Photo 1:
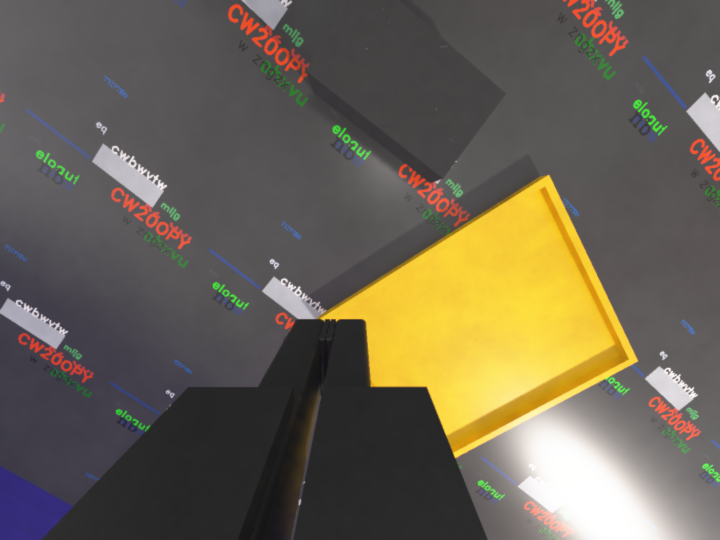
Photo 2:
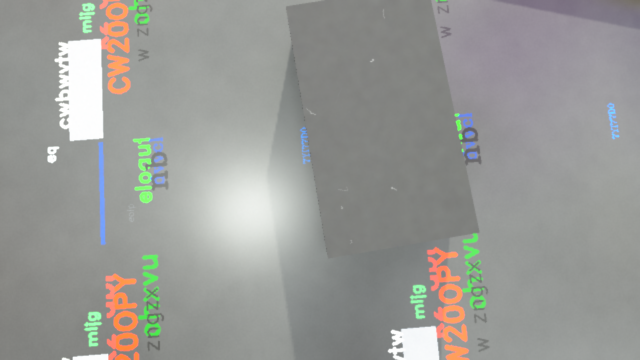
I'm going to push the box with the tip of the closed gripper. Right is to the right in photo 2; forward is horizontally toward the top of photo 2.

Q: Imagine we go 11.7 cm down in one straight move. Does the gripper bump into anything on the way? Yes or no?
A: No
